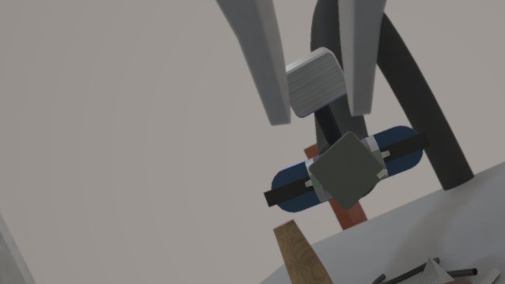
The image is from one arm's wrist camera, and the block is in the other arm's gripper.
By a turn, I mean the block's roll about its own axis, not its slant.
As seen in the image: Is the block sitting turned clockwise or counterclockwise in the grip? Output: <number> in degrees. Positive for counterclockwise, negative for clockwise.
+21

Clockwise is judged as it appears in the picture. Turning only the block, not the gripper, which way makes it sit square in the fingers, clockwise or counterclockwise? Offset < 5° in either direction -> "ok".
Clockwise

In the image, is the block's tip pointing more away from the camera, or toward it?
Toward
